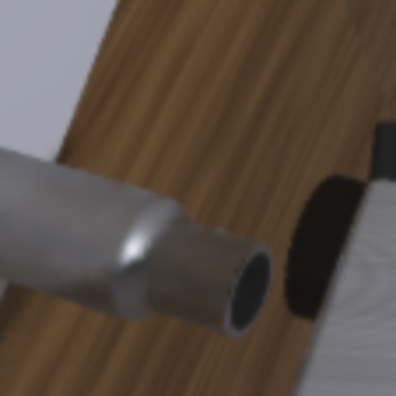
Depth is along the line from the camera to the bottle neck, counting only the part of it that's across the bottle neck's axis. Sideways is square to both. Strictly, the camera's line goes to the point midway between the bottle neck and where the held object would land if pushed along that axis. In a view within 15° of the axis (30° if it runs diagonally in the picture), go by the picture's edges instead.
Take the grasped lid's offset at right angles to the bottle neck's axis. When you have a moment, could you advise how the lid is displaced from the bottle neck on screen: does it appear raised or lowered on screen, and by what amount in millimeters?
Raised, 7.4 mm
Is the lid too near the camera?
Yes
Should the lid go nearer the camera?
No
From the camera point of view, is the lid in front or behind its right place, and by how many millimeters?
In front, 8.4 mm
